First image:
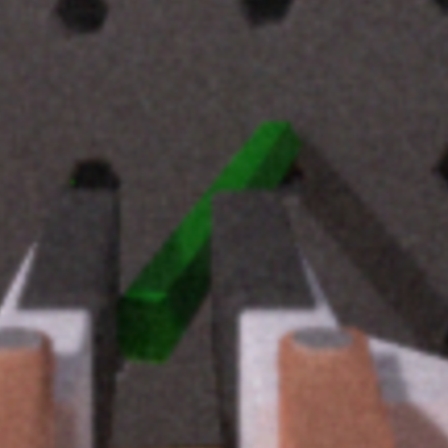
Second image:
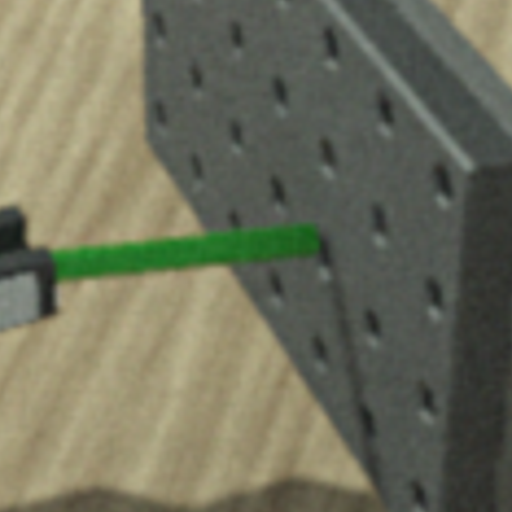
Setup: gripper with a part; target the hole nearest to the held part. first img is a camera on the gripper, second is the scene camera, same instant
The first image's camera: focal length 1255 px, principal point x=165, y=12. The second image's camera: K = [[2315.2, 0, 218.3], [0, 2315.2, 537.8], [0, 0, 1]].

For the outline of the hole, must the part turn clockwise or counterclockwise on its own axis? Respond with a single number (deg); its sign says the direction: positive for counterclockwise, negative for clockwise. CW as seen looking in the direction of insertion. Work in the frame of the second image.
4
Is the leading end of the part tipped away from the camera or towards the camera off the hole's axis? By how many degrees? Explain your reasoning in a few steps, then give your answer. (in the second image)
If it were straight, the part would be seen about 71° from end-on
It's seen about 78° from end-on
Its tail end leans 78 - 71 = 7° away from the camera, so its leading end points towards the camera
Final answer: towards, 7°
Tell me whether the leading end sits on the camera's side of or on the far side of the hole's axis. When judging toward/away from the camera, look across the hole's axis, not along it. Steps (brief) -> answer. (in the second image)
The second image: leading end at x=317, y=239, hole at x=323, y=258
The first image: leading end at x=277, y=142, hole at x=277, y=178
Let g be the gap along the axis, d the offset away from the second image's camera, and s the offset downward in the second image
s ≈ -5.0 mm
In the second image it looks 0.6 mm out along the axis: 0.94 g + 0.33 d = 0.6
In the first image it looks 0.0 mm across the axis (right is positive): -0.78 d + 0.63 s = 0.0
Solving: g = 2.1 mm, d = -4.0 mm
Final answer: camera's side
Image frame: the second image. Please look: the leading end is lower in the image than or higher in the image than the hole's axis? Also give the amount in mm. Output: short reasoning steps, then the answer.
Leading end at x=317, y=239, hole at x=323, y=258
Gap along the axis ≈ 2.0 mm
Pushed straight in, it lands at x=324, y=237
Its miss has a component of 20.6 px up in the image
Scale that way ≈ 4.1 px/mm
Offset = 20.6 / 4.1 = 5.0 mm
Final answer: higher, 5.0 mm
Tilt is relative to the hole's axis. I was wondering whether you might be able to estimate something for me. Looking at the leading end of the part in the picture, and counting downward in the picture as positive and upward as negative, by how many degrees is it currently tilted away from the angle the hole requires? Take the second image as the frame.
+6°
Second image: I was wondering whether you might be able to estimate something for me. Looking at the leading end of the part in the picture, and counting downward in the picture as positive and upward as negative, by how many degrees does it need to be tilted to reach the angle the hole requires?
-6°
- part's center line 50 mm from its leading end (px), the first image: x=213, y=231
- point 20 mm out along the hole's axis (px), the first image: x=278, y=212
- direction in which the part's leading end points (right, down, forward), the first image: [0.24, -0.12, 0.96]
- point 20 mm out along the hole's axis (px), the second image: x=247, y=275
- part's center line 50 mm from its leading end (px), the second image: x=114, y=260
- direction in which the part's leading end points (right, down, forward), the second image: [0.98, -0.12, 0.15]
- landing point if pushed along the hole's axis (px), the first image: x=277, y=139
